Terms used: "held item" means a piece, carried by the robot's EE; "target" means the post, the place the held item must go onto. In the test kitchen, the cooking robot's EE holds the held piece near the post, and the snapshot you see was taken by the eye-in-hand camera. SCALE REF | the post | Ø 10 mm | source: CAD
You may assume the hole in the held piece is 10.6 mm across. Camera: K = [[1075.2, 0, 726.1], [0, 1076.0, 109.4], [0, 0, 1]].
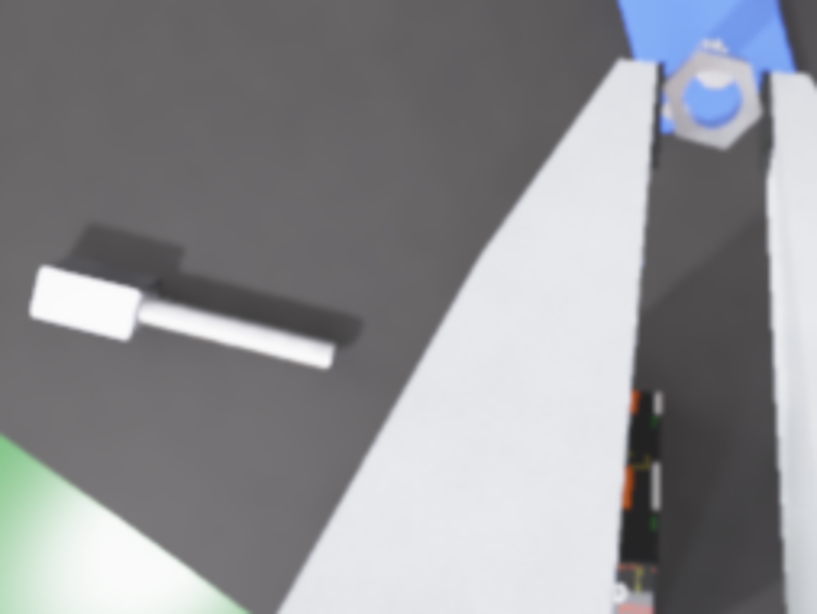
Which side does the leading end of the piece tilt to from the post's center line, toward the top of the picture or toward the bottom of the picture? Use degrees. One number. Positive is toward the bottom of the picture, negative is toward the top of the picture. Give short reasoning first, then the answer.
Leading end at (711, 91)
10 mm back along its center line: (713, 101)
If it were straight, that would be at (713, 97)
The difference has a component of 4.1 px toward the bottom of the picture
At about 5.58 px/mm, that's 4.1 / 5.58 = 0.7 mm
Its back end leans asin(0.7 / 10) = 4° that way, so its leading end points toward the top of the picture
So: -4

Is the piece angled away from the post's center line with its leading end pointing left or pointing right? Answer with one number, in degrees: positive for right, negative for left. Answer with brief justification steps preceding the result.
Leading end at (711, 91)
10 mm back along its center line: (713, 101)
If it were straight, that would be at (713, 97)
The difference has a component of 0.4 px left
At about 5.61 px/mm, that's 0.4 / 5.61 = 0.1 mm
Its back end leans asin(0.1 / 10) = 1° that way, so its leading end points right
So: +1

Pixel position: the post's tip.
(716, 69)

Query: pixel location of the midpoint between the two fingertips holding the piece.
(711, 84)

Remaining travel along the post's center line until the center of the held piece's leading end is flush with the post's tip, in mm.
Can't tell exactly when looking along the axis: about 44 to 71 mm. A look from the side would settle it.

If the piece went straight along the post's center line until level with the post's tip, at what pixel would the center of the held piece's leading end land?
(701, 67)

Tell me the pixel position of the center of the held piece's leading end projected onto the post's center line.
(730, 94)

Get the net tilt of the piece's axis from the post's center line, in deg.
4
